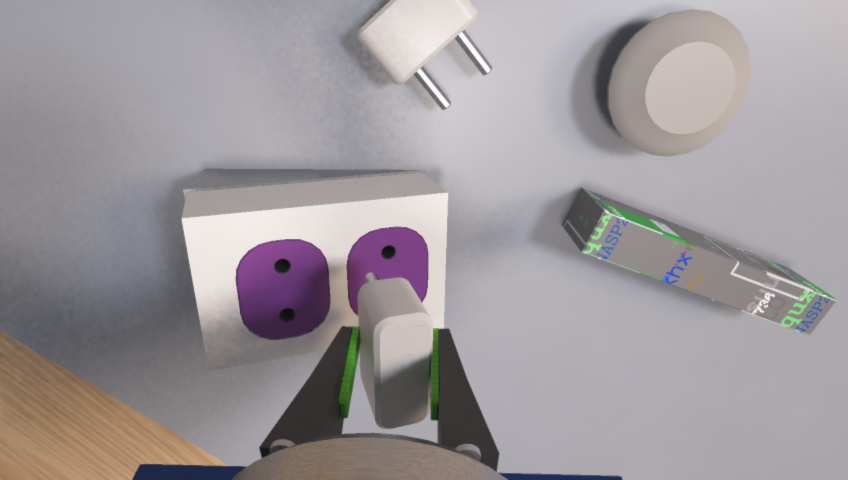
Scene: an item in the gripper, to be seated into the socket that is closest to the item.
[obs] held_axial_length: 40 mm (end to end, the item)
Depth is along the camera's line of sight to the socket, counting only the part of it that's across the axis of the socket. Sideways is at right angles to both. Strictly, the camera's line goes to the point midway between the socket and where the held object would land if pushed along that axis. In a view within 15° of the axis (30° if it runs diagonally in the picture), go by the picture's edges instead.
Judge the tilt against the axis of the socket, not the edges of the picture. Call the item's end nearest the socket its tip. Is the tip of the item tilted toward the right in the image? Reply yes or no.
yes
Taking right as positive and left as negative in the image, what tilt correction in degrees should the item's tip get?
-2°
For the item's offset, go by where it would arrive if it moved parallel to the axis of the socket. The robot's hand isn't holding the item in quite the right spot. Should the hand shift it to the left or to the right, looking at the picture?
It should shift it to the right.
